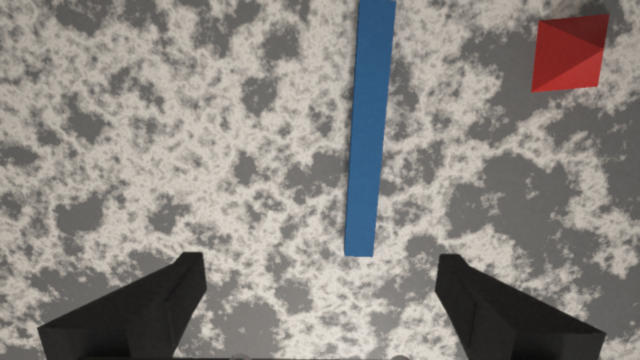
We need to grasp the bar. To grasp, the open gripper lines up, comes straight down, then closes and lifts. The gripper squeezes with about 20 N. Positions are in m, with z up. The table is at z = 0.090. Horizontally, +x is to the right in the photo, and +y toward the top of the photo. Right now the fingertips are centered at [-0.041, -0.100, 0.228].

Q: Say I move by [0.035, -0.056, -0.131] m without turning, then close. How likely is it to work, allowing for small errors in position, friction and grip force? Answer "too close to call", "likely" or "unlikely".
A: likely

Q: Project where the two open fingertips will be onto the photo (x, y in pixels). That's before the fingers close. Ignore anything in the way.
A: [311, 241] and [414, 242]

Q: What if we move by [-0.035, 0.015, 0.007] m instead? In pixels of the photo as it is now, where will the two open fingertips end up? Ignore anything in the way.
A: [93, 244] and [346, 246]

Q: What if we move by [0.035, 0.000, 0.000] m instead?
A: [298, 271] and [530, 273]
